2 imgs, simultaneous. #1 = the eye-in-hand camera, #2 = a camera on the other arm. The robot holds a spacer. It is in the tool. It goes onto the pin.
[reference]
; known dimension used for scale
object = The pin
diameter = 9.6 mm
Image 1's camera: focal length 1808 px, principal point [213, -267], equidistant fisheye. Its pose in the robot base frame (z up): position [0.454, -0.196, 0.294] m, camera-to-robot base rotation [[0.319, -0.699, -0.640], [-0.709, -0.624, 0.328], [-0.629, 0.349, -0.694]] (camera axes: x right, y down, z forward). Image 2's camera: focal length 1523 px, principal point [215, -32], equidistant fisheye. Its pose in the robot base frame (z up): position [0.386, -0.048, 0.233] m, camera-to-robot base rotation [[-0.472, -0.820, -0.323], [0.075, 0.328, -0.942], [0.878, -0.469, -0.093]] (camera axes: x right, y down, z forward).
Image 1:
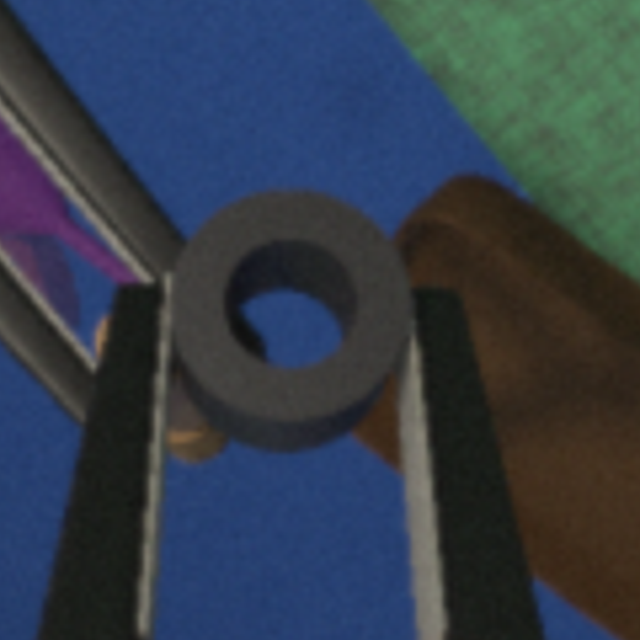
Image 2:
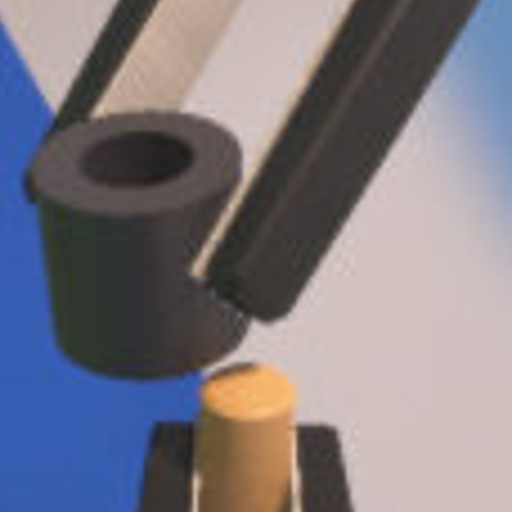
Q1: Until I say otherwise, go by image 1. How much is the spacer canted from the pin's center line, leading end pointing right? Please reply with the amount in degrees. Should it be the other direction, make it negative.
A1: -1
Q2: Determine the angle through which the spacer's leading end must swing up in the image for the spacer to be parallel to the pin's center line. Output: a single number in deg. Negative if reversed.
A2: +5
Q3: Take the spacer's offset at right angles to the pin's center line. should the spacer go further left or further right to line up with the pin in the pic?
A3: further left
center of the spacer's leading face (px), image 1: [283, 348]
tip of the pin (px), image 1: [143, 345]
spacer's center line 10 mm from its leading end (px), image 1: [286, 326]
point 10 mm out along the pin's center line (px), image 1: [136, 333]
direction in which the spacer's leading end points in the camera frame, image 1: [0.01, 0.52, 0.86]
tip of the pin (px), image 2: [248, 385]
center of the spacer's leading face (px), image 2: [152, 323]
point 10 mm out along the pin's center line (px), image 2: [251, 300]
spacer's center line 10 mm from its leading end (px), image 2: [144, 242]
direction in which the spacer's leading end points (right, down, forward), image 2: [0.06, 0.92, 0.38]
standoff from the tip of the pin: 0.14 cm
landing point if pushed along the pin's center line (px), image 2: [152, 334]
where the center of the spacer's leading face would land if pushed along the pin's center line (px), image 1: [283, 349]
